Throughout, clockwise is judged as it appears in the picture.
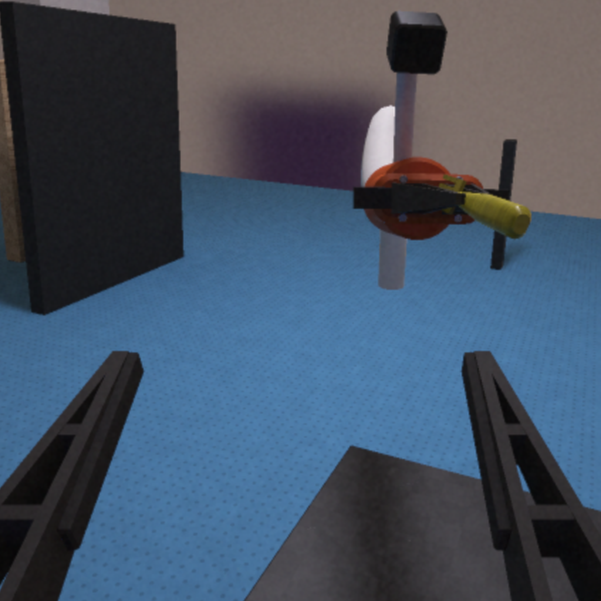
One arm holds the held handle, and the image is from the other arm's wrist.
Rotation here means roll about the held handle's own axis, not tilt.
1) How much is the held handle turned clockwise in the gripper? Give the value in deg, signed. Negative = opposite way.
21

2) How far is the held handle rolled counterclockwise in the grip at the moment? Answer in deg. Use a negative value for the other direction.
-21

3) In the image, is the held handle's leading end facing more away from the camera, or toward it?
Toward
